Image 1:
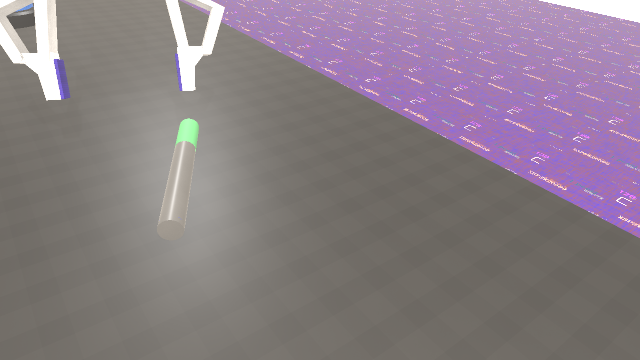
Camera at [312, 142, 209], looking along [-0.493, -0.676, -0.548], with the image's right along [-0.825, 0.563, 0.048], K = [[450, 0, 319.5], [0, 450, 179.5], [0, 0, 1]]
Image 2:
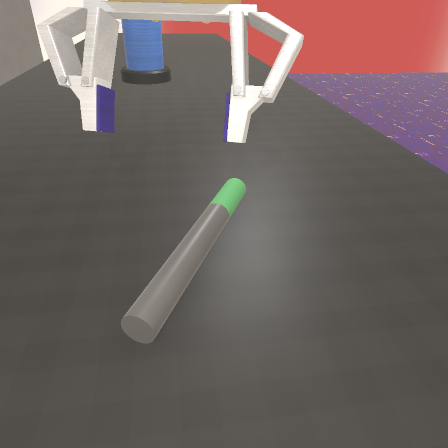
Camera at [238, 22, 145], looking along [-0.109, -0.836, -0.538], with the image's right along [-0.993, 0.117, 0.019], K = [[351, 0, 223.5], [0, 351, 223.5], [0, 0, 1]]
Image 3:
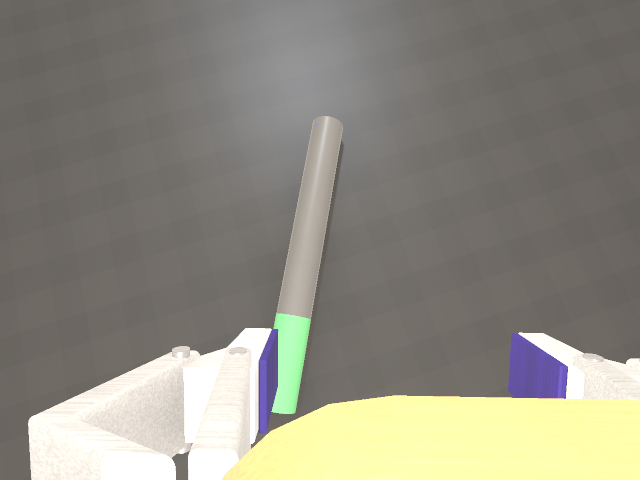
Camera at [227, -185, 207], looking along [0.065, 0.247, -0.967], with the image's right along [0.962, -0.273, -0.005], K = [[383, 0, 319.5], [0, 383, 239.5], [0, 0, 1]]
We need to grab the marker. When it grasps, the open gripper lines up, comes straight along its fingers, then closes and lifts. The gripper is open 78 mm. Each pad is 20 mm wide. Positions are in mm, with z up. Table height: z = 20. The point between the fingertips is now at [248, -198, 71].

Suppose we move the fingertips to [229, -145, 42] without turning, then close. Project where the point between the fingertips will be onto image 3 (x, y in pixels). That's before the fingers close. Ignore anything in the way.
[300, 250]

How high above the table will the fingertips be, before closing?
22 mm

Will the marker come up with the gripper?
No.

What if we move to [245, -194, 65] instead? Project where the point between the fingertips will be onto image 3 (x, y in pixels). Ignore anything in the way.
[378, 349]

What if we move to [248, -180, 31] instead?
[363, 316]

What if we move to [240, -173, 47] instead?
[342, 302]

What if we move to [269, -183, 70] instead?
[434, 302]
